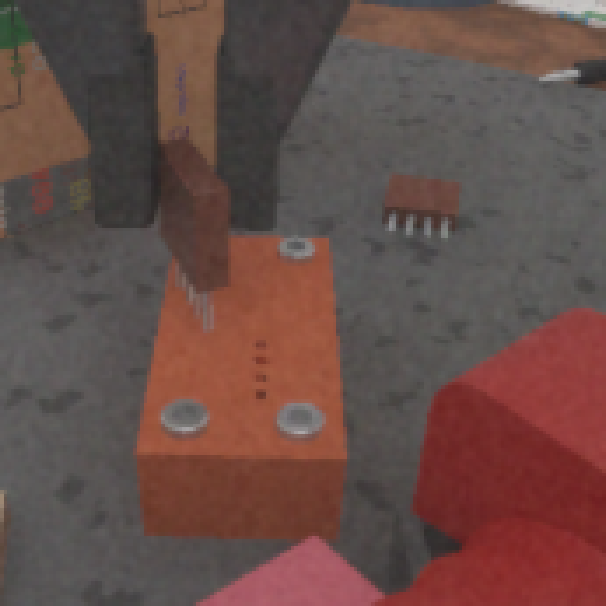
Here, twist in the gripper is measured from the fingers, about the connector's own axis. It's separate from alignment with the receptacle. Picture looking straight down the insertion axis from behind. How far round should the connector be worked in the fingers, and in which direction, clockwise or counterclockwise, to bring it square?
24° clockwise
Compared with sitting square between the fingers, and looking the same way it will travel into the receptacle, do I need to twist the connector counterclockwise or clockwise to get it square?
clockwise
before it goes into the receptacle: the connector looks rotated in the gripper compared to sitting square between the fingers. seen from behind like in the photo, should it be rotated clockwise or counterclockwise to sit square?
clockwise
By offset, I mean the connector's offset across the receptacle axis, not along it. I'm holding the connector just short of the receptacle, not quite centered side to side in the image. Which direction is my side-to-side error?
Leftward.
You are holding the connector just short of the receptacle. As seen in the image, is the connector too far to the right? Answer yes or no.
No
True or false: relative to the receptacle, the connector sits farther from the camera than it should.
True
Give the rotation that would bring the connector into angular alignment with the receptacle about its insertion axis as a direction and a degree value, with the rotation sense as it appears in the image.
clockwise 24 deg
